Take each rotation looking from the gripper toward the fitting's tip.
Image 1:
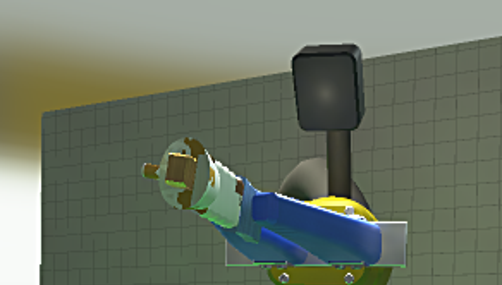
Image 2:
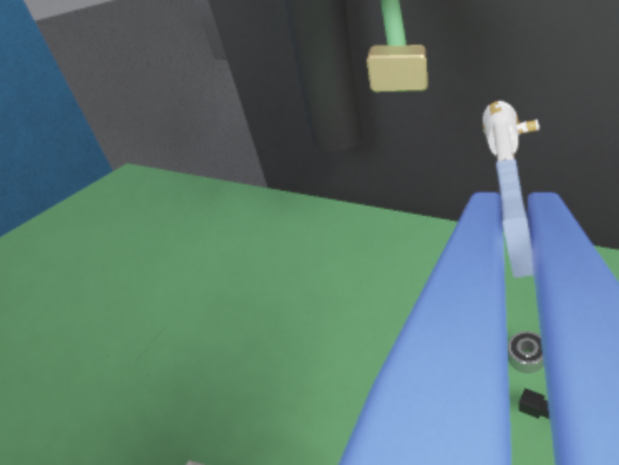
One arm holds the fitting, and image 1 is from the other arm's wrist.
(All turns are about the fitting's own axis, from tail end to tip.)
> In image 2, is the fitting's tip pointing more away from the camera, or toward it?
away
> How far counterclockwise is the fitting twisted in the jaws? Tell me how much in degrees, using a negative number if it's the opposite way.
+10
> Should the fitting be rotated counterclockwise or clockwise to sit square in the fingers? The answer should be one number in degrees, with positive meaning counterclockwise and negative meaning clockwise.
-10
